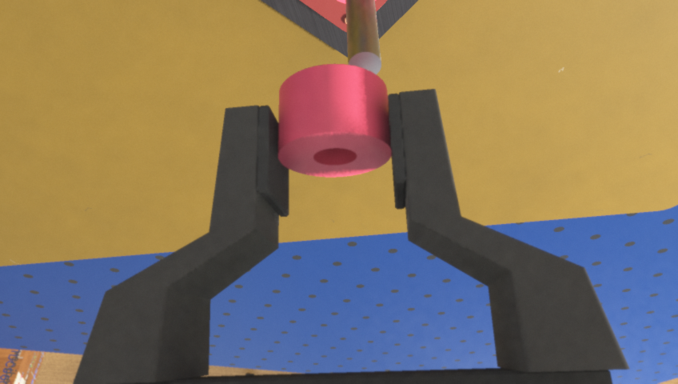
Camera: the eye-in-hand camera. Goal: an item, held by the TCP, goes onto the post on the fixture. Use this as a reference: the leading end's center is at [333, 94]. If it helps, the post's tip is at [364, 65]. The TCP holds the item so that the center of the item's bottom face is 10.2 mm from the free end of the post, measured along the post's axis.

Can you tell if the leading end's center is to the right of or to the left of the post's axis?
left

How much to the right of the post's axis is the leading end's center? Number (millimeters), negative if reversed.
-7.6

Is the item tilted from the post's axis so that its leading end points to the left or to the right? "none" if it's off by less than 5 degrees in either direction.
none

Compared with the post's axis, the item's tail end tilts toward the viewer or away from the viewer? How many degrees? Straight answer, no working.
17 degrees away

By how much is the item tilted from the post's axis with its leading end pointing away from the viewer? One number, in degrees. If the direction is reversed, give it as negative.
-17

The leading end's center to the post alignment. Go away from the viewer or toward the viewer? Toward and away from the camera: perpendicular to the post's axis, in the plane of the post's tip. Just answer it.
away
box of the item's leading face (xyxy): [278, 63, 386, 119]
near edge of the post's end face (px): [364, 51]
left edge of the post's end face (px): [348, 66]
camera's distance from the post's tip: 11.6 cm
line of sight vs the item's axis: 59 degrees
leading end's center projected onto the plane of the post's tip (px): [332, 65]
